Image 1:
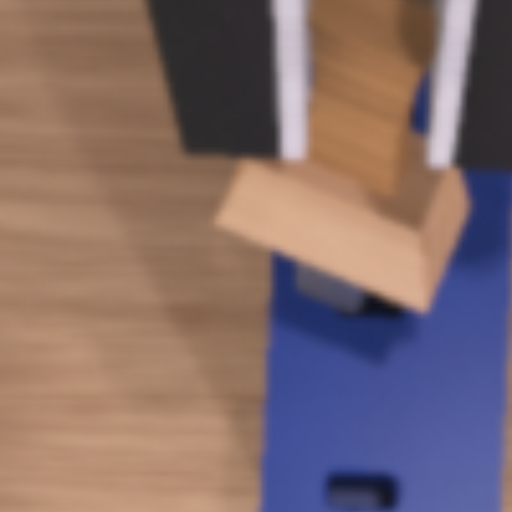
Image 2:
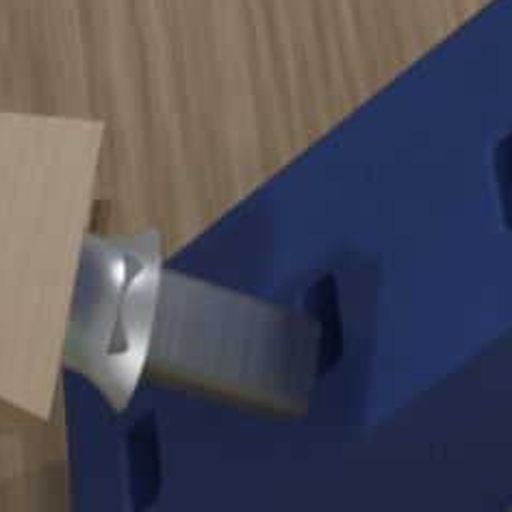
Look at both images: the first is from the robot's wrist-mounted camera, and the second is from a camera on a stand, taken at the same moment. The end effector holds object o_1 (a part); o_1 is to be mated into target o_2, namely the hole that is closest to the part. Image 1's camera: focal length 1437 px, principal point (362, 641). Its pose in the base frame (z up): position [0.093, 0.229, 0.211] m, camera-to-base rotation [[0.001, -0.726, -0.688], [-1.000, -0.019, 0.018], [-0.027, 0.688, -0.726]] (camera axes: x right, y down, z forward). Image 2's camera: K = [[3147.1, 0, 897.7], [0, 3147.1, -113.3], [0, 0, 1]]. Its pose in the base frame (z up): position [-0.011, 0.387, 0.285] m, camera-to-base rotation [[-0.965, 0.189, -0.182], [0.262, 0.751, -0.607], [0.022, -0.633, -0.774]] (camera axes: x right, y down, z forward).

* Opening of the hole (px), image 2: (319, 324)
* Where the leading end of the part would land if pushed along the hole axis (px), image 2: (323, 377)
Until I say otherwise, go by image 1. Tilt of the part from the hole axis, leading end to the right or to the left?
Left
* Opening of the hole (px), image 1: (371, 297)
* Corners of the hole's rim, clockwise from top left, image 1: (336, 278), (407, 281), (406, 316), (335, 312)
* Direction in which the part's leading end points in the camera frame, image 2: [0.71, 0.36, 0.60]
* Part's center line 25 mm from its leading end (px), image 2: (53, 291)
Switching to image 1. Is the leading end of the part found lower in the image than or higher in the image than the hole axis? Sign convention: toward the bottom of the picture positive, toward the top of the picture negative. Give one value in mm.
-0.6
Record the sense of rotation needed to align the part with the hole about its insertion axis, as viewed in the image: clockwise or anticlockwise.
anticlockwise
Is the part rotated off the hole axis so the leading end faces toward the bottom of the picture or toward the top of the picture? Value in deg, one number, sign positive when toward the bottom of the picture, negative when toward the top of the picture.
4
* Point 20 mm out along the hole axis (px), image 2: (137, 263)
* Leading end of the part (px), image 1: (330, 288)
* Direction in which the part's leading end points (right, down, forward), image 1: [-0.07, 0.06, 1.00]
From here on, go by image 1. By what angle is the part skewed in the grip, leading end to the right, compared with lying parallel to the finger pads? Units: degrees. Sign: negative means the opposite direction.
-3
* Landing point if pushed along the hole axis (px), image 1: (331, 292)
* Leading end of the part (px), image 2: (301, 370)
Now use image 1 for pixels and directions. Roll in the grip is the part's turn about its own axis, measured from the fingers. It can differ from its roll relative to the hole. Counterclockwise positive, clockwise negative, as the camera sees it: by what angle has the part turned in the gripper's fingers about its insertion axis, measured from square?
-19°
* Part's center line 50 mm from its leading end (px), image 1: (356, 130)
